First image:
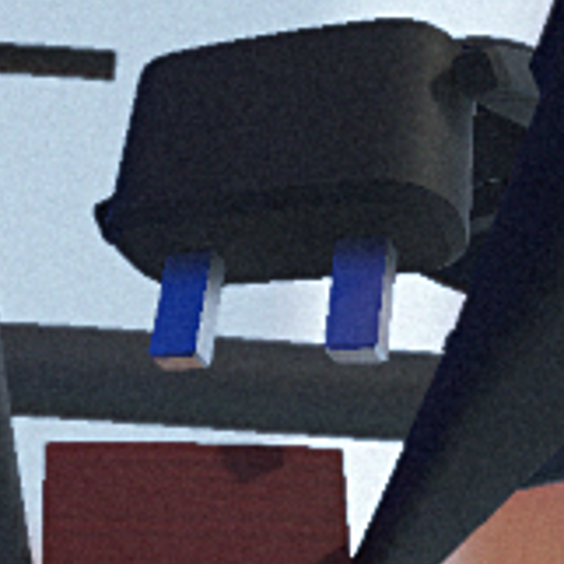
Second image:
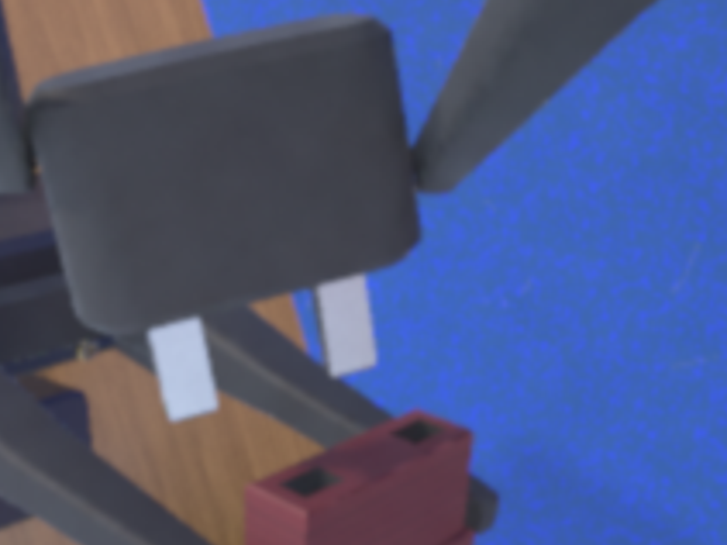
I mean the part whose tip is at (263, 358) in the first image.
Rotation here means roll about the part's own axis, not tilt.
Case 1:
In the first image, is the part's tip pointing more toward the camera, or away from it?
toward
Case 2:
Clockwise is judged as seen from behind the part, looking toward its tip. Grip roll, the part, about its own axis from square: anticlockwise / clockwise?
anticlockwise
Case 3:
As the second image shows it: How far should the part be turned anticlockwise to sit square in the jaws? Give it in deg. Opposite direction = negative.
-8.9
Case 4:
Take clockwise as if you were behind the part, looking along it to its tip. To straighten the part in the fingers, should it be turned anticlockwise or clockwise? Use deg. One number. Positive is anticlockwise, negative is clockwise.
-8.9
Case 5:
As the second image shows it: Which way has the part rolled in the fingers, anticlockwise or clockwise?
anticlockwise
